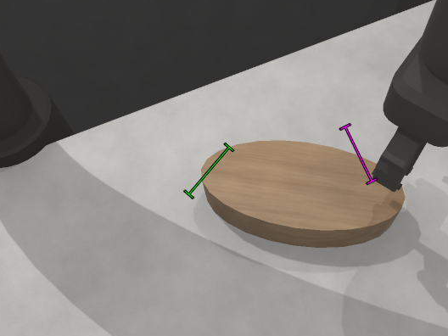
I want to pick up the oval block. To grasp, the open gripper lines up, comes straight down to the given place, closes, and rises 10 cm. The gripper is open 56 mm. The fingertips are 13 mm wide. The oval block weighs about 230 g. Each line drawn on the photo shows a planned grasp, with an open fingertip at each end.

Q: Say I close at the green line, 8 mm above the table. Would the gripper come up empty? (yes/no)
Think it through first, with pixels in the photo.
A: Open fingertips: (188, 194) and (229, 147)
Way in: clear.
The fingers overlap it by 35 mm from their tips.
They only catch its edge, so the first finger pushes it aside.
Answer: yes
